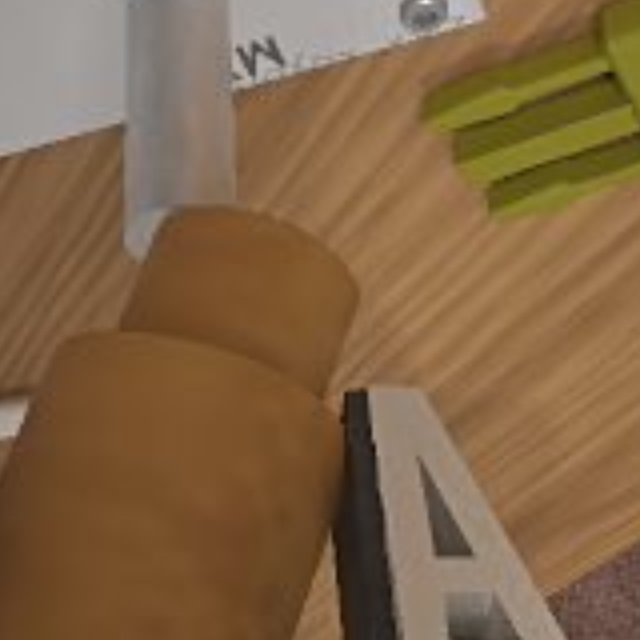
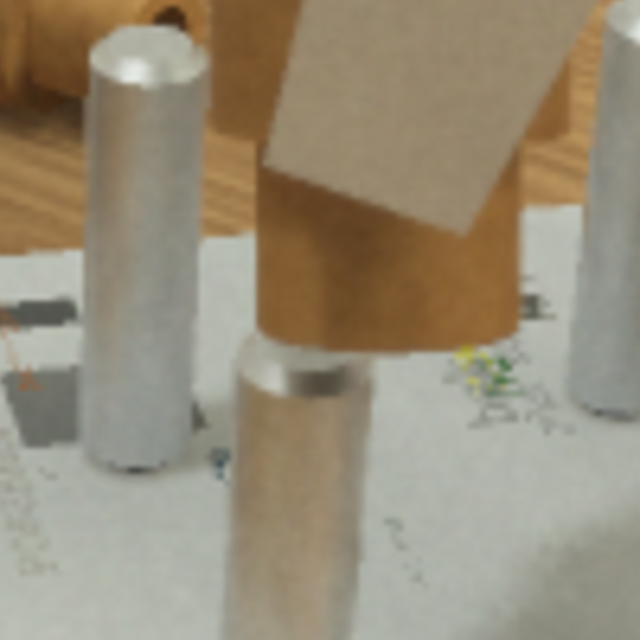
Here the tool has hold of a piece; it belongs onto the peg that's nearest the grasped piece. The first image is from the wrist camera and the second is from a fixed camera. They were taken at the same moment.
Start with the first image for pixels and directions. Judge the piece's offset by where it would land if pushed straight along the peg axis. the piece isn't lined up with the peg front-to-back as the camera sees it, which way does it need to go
back, away from the camera

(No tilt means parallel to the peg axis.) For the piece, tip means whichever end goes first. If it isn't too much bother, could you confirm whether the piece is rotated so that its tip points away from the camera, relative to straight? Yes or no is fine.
No

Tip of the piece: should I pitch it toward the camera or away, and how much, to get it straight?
Away, 5°

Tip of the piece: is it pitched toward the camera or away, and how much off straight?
Toward, 5°

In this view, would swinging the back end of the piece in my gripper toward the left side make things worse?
Yes

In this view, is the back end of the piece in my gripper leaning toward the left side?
Yes

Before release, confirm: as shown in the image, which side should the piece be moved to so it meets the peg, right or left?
Left

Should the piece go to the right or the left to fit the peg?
It should go to the left.
